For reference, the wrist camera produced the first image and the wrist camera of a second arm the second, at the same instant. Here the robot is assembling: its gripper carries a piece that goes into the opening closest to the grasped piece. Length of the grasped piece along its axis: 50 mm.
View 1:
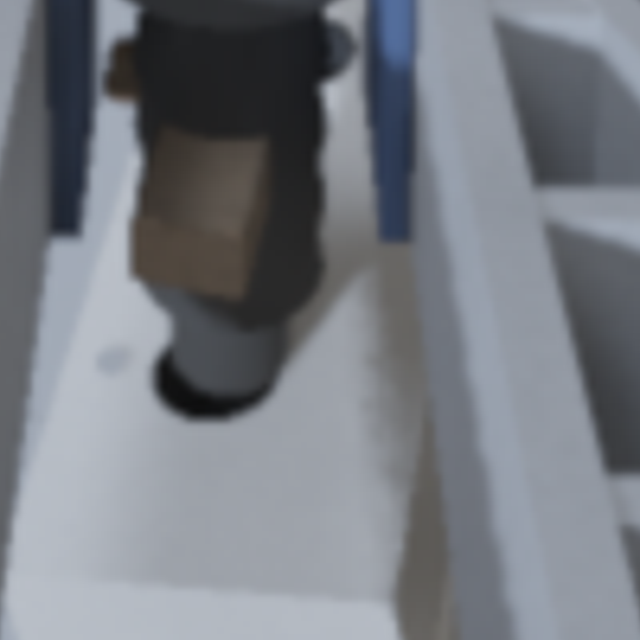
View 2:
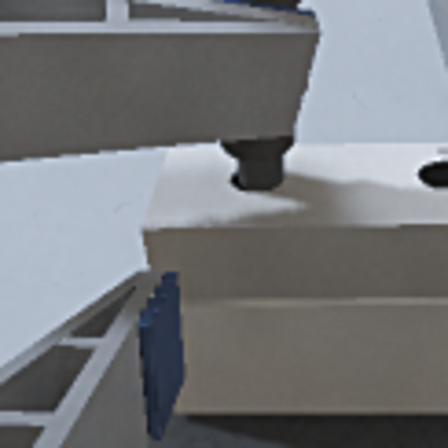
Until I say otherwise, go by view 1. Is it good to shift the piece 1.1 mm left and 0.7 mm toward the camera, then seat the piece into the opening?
Not yet. Tilt the piece's top 9 degrees left, pivoting on its lower end. Then make that move, and slide it straight in.
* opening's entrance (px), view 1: (216, 370)
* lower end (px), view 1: (230, 351)
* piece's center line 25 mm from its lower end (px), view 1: (231, 56)
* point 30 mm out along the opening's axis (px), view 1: (133, 16)
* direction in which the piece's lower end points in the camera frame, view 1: [0.01, 0.84, 0.54]
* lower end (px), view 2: (261, 177)
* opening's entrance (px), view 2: (256, 178)
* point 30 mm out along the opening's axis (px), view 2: (239, 6)
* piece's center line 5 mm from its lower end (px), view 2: (259, 153)
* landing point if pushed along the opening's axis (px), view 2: (262, 180)
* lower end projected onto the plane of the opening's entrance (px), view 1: (232, 358)

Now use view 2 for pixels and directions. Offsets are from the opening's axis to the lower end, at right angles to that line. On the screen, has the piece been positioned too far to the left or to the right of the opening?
It has been positioned too far to the right.

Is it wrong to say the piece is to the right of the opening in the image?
No

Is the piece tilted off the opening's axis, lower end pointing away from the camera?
yes

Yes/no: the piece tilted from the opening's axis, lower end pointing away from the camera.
yes
